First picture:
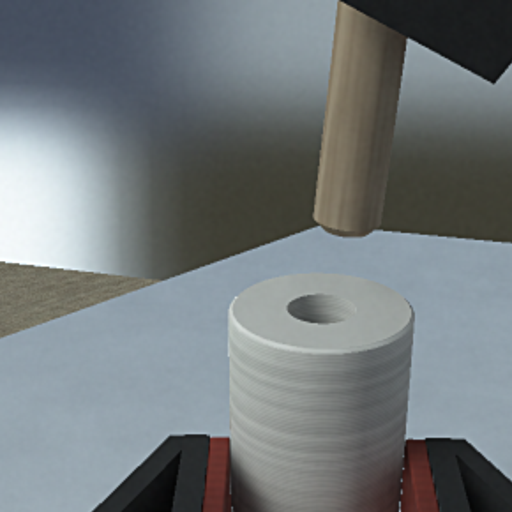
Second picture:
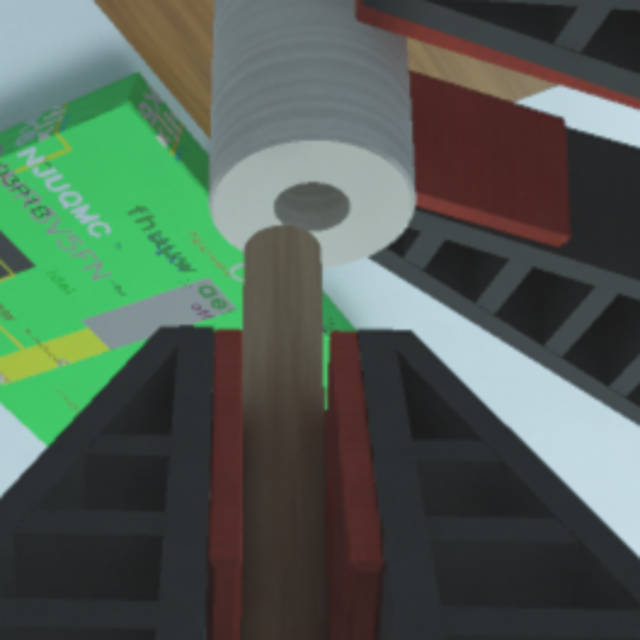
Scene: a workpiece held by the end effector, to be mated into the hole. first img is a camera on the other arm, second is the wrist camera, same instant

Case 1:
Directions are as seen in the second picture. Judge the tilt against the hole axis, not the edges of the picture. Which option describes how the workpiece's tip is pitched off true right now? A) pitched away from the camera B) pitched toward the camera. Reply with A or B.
A
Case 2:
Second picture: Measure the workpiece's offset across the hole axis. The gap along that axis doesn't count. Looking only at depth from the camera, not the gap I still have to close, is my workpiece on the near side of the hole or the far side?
It's on the near side.
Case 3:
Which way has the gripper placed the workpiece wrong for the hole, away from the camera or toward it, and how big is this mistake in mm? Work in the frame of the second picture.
Toward the camera, 3.7 mm.
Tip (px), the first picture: (345, 229)
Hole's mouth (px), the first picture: (321, 308)
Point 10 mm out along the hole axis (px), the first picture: (324, 218)
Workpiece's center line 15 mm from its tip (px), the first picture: (364, 83)
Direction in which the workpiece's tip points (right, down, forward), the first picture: [-0.10, 0.84, 0.54]
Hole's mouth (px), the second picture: (311, 207)
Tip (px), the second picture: (282, 244)
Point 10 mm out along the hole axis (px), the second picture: (313, 291)
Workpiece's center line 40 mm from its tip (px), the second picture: (283, 615)
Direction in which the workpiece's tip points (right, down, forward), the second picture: [0.03, -0.81, 0.59]
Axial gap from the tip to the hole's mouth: 7.3 mm
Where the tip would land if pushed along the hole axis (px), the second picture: (282, 182)
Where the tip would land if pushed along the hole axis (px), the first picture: (343, 293)
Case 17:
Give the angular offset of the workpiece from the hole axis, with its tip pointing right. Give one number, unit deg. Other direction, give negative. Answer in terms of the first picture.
-5
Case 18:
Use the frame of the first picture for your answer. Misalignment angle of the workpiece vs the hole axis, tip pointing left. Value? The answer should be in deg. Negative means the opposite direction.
5
